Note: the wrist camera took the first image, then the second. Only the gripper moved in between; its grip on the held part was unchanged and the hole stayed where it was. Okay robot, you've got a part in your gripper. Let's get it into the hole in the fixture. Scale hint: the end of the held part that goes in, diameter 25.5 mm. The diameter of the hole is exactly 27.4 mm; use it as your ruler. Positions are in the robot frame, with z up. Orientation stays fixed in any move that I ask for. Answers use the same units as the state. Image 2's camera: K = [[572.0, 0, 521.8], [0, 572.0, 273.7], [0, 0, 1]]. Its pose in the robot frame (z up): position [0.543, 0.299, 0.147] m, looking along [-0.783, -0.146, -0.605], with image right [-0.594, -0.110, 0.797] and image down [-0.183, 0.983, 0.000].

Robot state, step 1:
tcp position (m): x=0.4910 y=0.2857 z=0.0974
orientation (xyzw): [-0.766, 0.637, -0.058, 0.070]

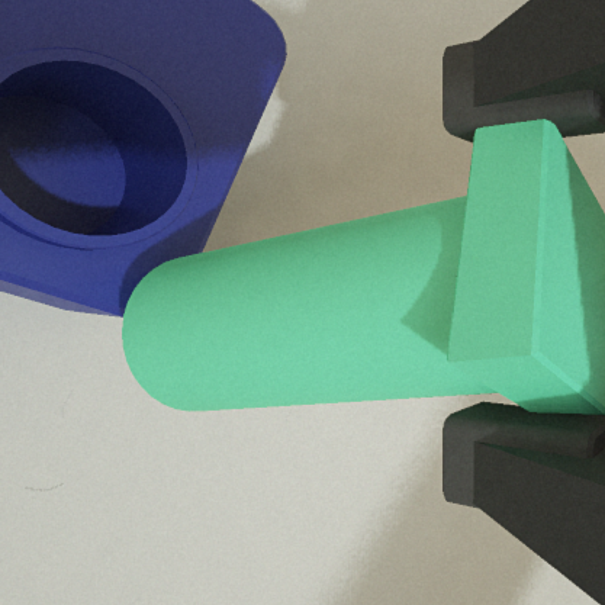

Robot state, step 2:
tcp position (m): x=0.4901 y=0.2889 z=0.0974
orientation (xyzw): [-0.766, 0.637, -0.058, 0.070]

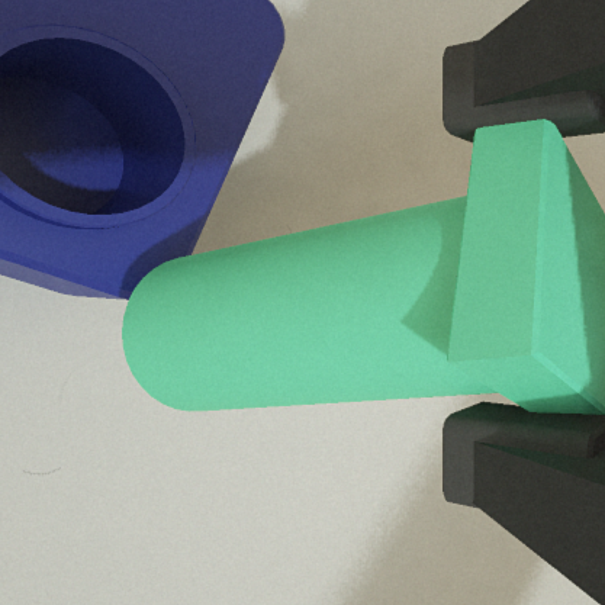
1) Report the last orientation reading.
[-0.766, 0.637, -0.058, 0.070]
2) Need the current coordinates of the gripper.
x=0.4901 y=0.2889 z=0.0974
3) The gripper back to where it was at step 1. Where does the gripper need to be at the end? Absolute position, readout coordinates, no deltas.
x=0.4910 y=0.2857 z=0.0974
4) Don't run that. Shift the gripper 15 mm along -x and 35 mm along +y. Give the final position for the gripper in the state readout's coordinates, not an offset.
x=0.4751 y=0.3239 z=0.0974
